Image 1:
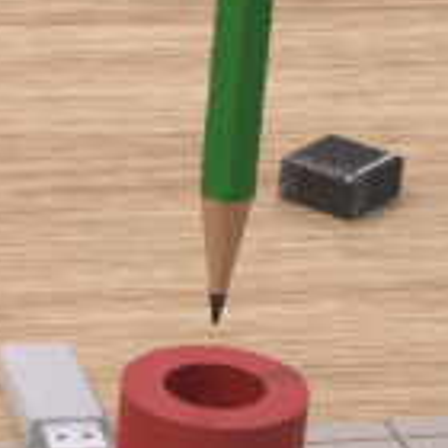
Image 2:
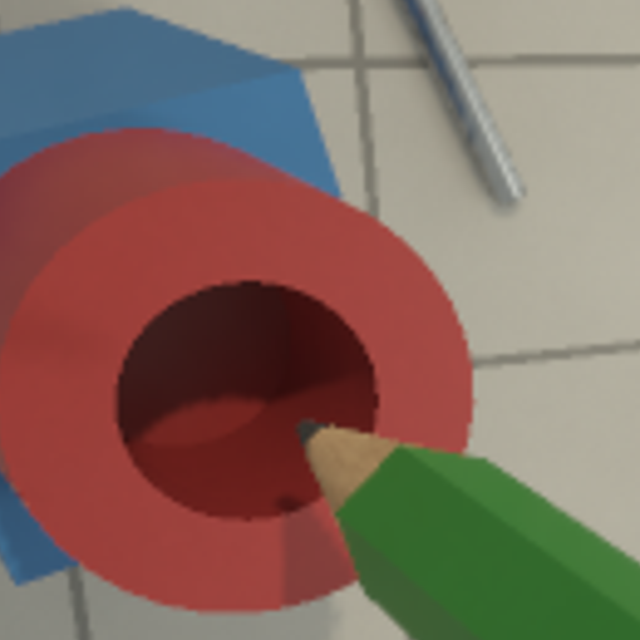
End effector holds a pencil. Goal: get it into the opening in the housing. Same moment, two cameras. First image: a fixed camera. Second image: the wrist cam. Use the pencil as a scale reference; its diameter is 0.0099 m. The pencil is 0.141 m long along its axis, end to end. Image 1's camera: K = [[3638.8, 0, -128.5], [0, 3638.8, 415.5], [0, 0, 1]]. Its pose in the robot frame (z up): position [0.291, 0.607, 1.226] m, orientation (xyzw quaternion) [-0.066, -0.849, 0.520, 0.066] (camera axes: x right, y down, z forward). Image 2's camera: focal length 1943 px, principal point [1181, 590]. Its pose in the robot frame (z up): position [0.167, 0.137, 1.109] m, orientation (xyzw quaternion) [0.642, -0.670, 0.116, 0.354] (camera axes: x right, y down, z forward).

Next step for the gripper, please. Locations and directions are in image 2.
It's lined up and straight, so slide it straight in.
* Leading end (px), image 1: [215, 323]
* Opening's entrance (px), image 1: [215, 385]
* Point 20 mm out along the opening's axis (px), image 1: [226, 272]
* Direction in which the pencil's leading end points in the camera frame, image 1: [-0.04, 0.89, 0.45]
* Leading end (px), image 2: [304, 428]
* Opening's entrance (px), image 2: [252, 403]
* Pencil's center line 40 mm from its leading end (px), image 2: [542, 618]
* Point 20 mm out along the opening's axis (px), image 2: [342, 478]
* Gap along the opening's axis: 10.9 mm
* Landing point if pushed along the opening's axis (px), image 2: [257, 390]
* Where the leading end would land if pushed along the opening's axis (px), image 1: [209, 385]
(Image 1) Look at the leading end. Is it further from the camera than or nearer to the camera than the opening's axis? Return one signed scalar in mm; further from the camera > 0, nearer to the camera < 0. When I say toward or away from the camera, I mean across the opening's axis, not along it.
0.1
